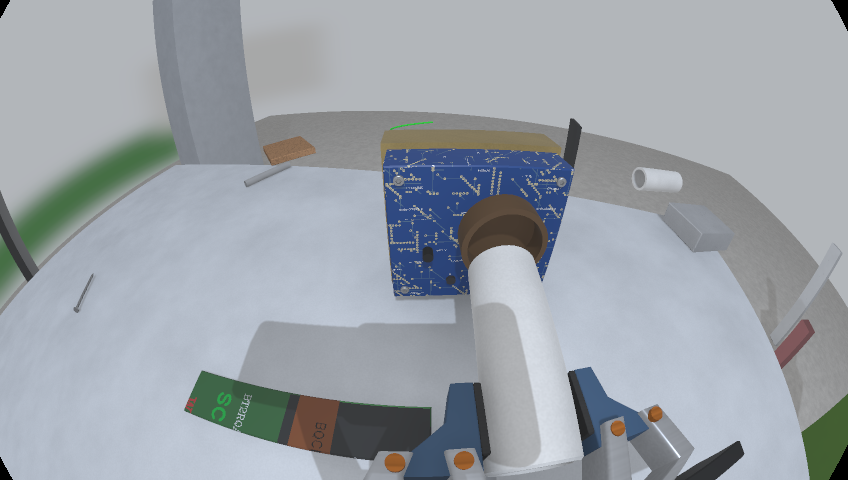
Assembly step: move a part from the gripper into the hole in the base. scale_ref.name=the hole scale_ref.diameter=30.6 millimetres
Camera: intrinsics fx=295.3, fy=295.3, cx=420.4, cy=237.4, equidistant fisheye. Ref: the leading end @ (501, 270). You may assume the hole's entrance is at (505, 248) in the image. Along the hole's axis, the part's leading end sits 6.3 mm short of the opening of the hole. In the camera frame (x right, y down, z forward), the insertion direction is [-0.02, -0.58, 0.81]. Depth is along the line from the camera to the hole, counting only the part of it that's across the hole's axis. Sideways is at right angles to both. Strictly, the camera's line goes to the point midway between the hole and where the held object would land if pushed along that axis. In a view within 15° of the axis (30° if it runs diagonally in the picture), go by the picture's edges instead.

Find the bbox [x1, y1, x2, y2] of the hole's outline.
[467, 214, 542, 276]
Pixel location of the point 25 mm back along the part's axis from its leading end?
(513, 326)
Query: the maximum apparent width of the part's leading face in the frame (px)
68 px
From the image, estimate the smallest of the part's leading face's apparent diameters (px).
45 px
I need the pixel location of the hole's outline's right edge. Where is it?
(541, 233)
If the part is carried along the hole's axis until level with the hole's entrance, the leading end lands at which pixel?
(498, 260)
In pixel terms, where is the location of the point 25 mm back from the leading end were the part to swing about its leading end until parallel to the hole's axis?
(518, 322)
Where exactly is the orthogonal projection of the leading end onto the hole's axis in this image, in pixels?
(510, 258)
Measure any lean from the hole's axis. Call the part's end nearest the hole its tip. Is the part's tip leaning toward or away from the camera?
It's leaning toward the camera.
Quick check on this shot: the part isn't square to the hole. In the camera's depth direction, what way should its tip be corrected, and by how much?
Away from the camera, 3°
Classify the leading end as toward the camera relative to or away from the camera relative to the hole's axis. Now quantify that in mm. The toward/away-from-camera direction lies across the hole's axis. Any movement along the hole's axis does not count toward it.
Away, 4.4 mm
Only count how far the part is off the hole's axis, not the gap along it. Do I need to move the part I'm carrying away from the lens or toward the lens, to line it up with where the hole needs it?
I need to move it toward the lens.
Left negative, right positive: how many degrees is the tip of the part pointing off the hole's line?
5°
